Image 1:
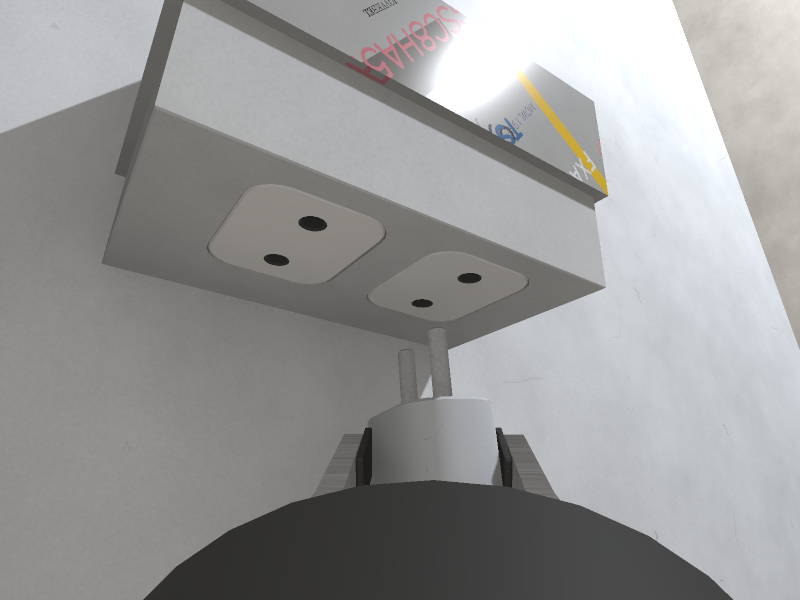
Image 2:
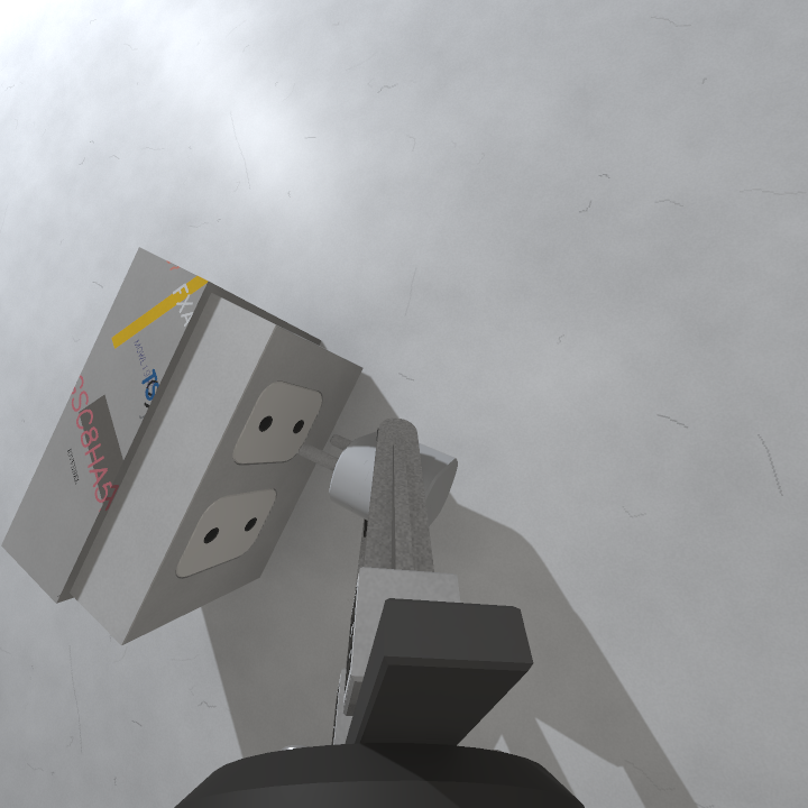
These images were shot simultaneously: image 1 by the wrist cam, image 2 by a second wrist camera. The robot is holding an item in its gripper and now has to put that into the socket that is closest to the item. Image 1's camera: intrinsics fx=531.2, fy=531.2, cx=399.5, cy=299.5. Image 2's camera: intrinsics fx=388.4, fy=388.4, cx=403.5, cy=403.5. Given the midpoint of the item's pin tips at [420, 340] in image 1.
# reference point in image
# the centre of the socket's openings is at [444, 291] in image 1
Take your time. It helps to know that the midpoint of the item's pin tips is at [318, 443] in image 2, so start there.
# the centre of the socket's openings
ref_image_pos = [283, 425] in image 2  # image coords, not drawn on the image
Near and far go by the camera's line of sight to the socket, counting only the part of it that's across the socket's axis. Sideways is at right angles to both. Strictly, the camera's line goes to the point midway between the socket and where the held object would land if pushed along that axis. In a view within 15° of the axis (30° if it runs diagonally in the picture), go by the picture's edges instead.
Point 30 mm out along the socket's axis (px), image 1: [445, 411]
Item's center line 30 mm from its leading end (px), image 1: [430, 464]
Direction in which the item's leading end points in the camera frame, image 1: [-0.07, -0.93, 0.35]
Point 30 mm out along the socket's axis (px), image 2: [353, 467]
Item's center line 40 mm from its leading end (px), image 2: [419, 489]
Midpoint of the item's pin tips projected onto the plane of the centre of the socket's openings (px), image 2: [295, 429]
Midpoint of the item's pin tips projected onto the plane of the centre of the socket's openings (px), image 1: [420, 301]
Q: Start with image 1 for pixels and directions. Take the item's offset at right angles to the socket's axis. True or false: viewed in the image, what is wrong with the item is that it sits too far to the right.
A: False
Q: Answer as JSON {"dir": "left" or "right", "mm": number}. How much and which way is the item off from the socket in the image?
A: {"dir": "left", "mm": 6.0}
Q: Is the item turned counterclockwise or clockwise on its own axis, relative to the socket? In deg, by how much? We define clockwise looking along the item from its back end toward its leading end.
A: Counterclockwise, 12°
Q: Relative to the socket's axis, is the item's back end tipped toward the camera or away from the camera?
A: Away
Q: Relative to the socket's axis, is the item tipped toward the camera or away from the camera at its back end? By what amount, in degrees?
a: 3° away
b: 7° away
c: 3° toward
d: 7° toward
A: a
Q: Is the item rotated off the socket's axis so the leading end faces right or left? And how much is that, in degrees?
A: Left, 5°
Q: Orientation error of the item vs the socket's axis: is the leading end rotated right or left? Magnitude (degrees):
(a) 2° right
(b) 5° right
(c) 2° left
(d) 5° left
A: d
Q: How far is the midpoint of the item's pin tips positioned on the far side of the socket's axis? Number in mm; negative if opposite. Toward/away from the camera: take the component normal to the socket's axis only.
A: +5.9
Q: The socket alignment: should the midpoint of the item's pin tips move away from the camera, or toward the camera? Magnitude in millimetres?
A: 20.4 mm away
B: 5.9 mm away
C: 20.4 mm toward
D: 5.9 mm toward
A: D
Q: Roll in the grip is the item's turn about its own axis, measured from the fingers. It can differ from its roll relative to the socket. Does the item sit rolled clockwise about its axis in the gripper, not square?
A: Yes
